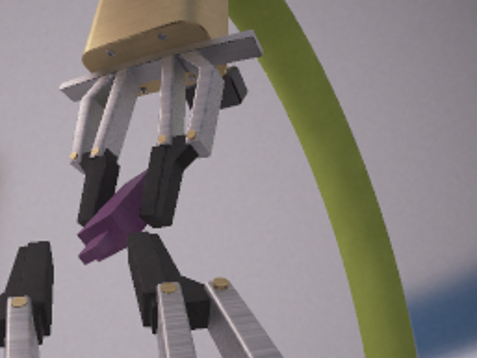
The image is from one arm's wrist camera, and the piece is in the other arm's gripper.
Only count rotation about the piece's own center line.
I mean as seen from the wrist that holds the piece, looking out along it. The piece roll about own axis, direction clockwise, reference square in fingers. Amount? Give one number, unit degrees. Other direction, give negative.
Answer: +20.8
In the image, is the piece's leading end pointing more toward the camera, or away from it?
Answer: toward
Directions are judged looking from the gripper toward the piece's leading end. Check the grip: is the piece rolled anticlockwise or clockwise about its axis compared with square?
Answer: clockwise
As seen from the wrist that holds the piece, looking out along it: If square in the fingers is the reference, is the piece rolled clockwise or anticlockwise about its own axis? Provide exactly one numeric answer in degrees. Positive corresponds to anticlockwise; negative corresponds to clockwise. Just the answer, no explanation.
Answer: -20.8
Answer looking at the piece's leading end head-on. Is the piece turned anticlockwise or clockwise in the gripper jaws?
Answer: anticlockwise
